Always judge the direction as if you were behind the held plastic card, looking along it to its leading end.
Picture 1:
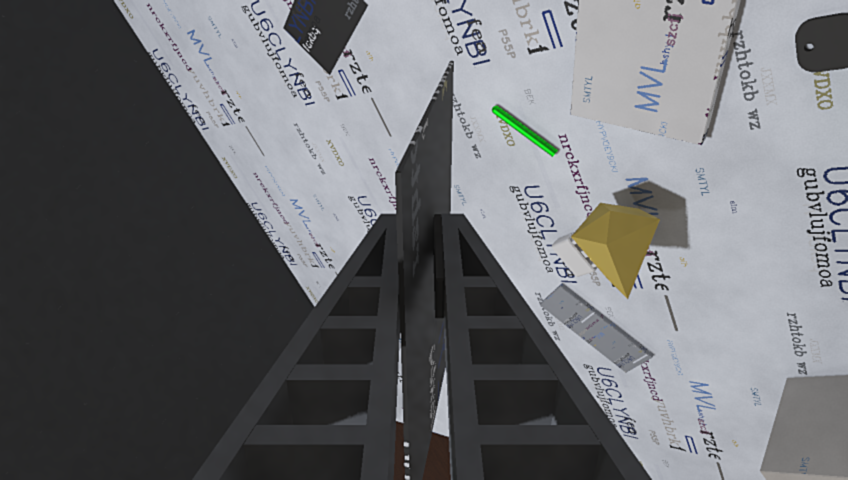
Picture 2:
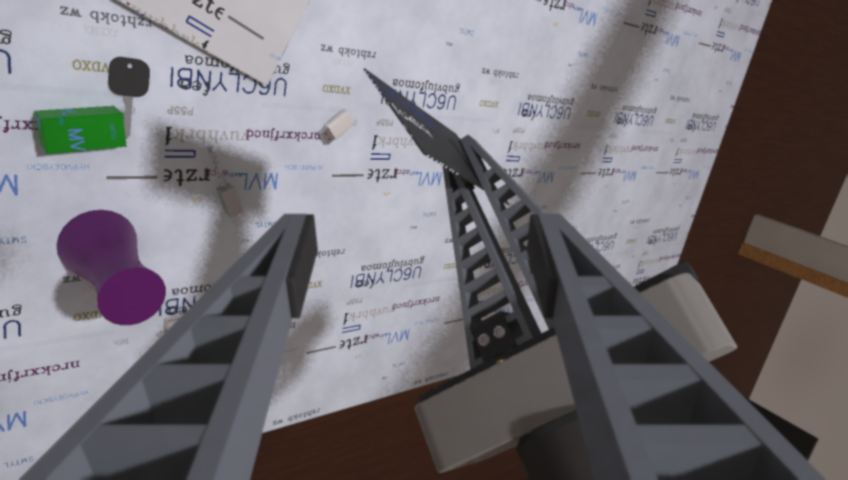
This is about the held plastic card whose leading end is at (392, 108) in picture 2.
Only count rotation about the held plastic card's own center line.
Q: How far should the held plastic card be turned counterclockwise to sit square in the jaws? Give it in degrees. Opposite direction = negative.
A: 10
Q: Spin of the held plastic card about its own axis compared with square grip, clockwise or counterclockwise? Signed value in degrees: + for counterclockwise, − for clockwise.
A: -10
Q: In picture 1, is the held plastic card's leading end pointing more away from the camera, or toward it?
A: Away
